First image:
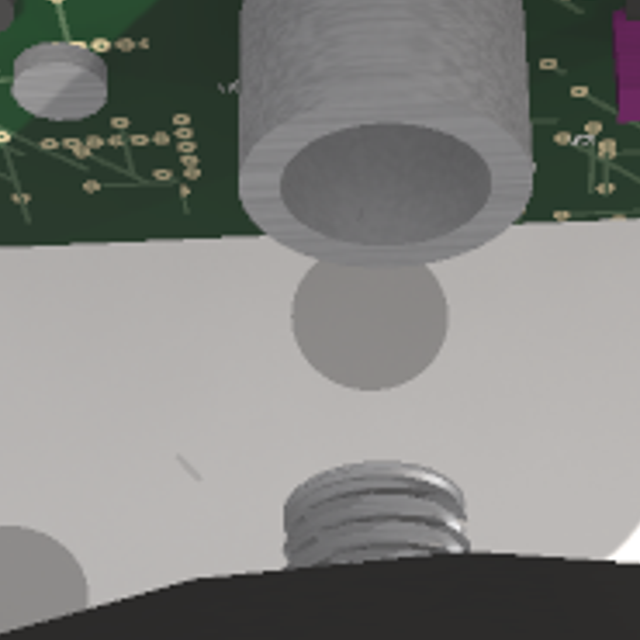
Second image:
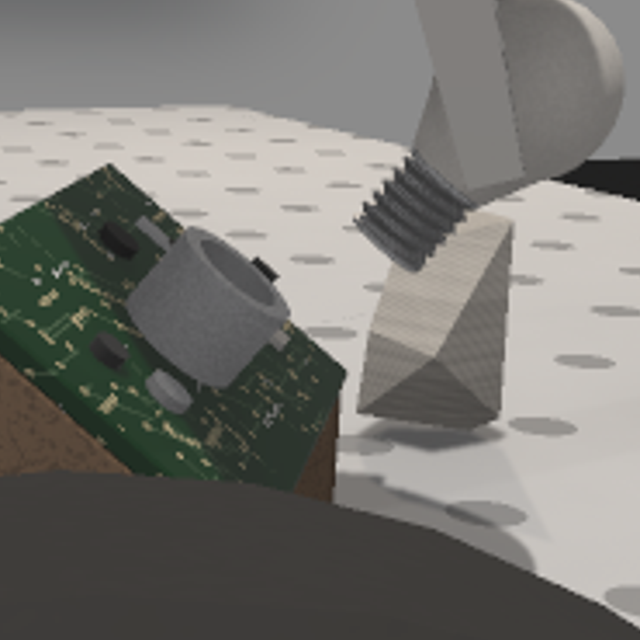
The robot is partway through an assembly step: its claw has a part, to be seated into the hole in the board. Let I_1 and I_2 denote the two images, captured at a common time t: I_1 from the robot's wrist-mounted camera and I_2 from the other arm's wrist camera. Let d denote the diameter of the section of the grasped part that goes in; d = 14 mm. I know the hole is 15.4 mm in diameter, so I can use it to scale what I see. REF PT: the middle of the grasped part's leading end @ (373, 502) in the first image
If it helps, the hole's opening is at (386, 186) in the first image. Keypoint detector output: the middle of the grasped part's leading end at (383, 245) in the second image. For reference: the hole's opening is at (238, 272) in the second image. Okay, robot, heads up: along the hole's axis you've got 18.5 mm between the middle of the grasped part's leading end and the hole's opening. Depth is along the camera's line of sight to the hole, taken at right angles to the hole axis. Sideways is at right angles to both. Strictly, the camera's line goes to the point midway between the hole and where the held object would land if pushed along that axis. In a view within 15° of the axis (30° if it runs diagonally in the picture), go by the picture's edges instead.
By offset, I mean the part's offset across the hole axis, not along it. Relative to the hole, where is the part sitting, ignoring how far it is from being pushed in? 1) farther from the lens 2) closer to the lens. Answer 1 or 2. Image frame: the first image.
1

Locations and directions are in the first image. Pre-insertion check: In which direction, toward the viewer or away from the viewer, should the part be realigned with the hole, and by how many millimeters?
Toward the viewer, 14.0 mm

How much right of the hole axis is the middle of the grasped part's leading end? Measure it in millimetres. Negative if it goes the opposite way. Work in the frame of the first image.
-1.4

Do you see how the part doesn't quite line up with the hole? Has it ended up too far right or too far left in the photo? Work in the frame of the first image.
It's ended up too far left.
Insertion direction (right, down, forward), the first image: [-0.02, -0.89, 0.46]
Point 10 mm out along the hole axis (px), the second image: (279, 224)
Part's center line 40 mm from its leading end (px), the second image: (574, 36)
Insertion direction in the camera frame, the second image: [-0.60, 0.70, 0.39]
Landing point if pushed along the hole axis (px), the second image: (303, 333)
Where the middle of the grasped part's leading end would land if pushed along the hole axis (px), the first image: (369, 291)

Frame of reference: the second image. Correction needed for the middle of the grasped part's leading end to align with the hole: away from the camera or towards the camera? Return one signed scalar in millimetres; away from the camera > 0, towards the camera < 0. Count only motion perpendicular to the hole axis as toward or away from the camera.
1.7

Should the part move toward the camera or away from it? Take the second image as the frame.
away

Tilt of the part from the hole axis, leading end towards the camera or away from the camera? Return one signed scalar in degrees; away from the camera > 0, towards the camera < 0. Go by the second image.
-2
